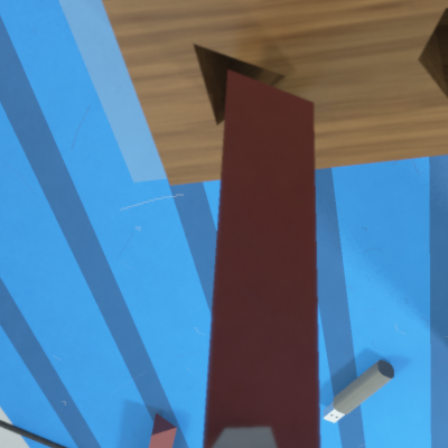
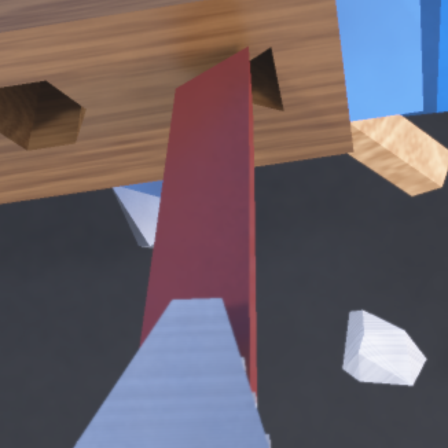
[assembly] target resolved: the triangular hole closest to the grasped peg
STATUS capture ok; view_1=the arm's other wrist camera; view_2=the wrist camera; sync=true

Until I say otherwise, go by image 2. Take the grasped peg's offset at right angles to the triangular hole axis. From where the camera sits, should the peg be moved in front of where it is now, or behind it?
behind
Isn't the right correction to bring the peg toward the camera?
No
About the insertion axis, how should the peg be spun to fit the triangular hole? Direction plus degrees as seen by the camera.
CCW 6.7°
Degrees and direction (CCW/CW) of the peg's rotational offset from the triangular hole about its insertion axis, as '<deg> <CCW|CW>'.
6.7 CW
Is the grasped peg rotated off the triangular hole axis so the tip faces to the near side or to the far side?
far side
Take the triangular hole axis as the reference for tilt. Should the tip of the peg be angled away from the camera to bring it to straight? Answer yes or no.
no
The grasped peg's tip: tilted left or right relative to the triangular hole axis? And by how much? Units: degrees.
1.7° right
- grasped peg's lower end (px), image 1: (260, 104)
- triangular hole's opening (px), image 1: (232, 83)
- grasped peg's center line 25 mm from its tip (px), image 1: (256, 222)
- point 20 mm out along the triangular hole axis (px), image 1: (219, 154)
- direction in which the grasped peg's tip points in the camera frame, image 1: [-0.02, -0.84, 0.54]
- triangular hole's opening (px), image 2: (252, 84)
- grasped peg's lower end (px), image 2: (225, 86)
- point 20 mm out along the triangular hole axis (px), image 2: (257, 164)
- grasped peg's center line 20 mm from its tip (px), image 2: (223, 149)
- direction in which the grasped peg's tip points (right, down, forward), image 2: [-0.03, -0.56, 0.83]
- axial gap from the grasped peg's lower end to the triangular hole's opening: 3 mm
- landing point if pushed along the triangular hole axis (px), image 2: (225, 75)
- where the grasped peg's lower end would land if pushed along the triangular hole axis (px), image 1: (261, 95)
